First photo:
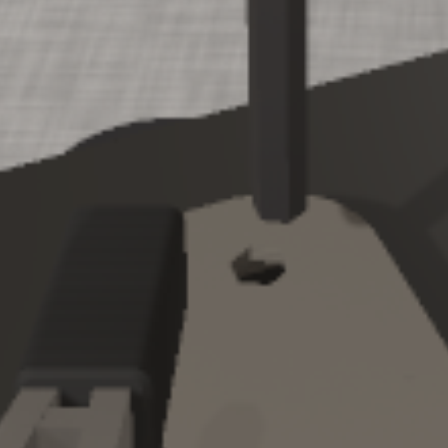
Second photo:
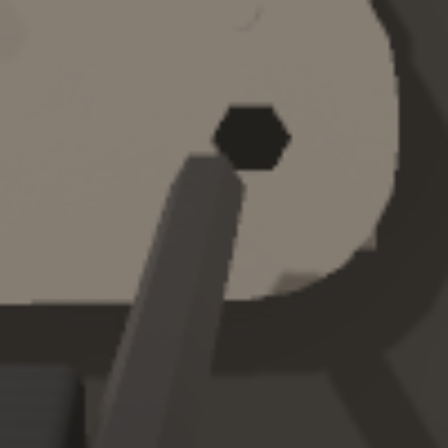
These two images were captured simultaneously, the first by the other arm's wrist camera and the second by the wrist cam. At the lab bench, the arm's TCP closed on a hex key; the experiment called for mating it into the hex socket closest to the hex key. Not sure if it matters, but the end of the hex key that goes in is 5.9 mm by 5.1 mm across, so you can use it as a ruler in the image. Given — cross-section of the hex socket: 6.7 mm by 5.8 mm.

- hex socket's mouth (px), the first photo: (260, 265)
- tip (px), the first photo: (279, 208)
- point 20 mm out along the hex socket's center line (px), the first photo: (244, 115)
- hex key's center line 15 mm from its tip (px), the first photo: (278, 89)
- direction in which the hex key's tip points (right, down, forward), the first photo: [-0.01, 0.84, 0.54]
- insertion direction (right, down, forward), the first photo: [0.05, 0.83, 0.55]
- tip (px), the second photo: (208, 186)
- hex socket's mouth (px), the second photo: (251, 140)
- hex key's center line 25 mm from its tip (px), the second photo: (184, 278)
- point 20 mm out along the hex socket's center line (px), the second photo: (241, 186)
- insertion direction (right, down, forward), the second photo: [0.00, -0.15, 0.99]
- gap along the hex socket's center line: 9.5 mm
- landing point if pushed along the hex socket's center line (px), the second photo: (214, 164)
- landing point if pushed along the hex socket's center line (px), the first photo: (286, 277)

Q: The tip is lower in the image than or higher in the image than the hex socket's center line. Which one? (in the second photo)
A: lower

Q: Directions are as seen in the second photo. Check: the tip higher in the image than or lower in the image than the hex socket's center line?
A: lower

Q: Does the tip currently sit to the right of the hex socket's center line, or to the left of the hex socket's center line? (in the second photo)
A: left

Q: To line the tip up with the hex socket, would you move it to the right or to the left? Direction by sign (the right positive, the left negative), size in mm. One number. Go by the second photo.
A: 3.0

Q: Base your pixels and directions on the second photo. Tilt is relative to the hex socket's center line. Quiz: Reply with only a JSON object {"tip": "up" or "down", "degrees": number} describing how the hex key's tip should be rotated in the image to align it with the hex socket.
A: {"tip": "down", "degrees": 4}

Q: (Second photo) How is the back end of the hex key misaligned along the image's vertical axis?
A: Tilted down

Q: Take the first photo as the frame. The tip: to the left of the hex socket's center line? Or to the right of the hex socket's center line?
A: right

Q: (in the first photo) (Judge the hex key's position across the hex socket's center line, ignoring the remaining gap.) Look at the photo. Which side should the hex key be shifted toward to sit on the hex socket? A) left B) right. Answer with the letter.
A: A
